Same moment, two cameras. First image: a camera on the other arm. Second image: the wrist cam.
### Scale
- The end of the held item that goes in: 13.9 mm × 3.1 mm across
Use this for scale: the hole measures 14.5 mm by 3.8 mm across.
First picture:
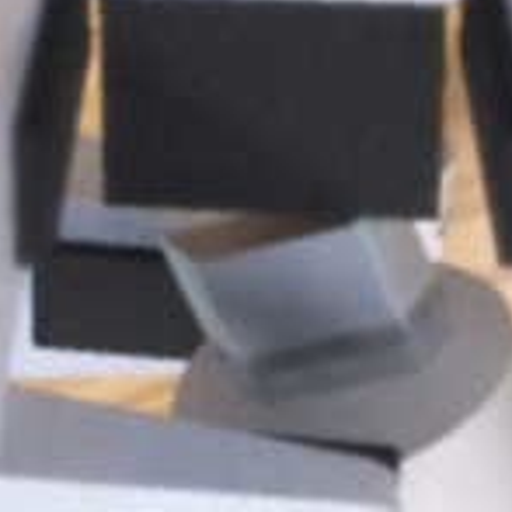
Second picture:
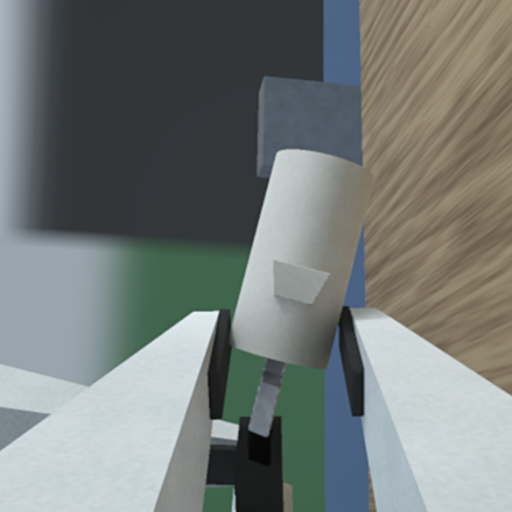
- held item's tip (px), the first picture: x=274, y=225
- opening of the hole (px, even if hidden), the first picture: x=276, y=183
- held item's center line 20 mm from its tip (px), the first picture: x=387, y=466
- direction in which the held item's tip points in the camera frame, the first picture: [-0.33, -0.82, -0.47]
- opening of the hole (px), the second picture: x=259, y=442
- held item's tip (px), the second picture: x=258, y=427
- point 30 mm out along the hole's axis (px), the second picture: x=253, y=257
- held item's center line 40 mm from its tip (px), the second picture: x=321, y=182
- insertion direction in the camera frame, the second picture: [0.02, 0.97, 0.23]
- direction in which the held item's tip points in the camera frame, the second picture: [-0.25, 0.96, -0.09]
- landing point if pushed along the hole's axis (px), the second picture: x=259, y=442
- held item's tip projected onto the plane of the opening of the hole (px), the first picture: x=274, y=183
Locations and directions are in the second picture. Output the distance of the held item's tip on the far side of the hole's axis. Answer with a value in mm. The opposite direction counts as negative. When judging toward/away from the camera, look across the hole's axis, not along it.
0
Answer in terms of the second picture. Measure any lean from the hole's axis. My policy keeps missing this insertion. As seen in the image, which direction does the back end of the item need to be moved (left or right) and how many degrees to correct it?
Left, 16 degrees
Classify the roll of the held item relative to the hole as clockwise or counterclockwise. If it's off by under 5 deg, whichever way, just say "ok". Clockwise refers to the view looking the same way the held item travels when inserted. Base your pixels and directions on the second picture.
ok
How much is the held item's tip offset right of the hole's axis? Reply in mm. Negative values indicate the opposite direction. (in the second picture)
0
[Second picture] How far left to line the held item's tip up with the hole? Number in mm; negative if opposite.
0
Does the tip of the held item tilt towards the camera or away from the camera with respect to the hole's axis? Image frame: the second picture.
towards
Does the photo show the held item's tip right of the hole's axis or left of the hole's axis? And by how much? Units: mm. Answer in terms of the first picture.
0 mm
